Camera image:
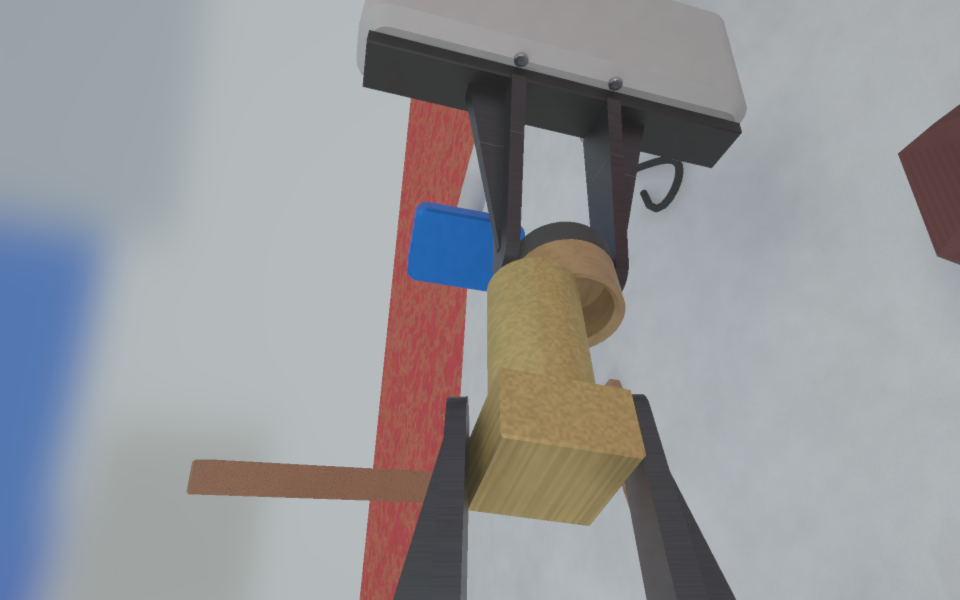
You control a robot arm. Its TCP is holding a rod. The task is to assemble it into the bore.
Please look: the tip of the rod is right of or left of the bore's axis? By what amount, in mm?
8.8 mm left

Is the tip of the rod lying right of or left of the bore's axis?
Left

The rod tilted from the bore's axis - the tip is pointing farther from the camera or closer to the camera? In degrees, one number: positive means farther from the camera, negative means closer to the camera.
0

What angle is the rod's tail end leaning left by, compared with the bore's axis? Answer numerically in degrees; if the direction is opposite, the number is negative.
+1

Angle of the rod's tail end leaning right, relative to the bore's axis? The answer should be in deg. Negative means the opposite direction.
-1

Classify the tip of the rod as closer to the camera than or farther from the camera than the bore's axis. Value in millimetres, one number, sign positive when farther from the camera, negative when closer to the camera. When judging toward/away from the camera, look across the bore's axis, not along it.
-11.2

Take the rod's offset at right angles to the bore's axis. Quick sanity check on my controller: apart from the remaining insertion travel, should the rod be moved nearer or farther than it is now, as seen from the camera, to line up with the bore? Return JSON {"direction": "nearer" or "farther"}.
{"direction": "farther"}
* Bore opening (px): [570, 315]
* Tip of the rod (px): [532, 293]
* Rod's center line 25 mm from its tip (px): [539, 368]
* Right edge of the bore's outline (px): [615, 308]
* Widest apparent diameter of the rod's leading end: 91 px
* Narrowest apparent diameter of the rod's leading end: 68 px
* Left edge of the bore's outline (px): [526, 322]
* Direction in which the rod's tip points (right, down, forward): [0.00, -0.67, 0.74]
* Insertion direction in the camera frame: [-0.02, -0.67, 0.74]
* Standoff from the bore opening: 1.4 mm
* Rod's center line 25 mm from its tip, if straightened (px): [542, 368]
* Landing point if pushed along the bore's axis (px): [531, 289]
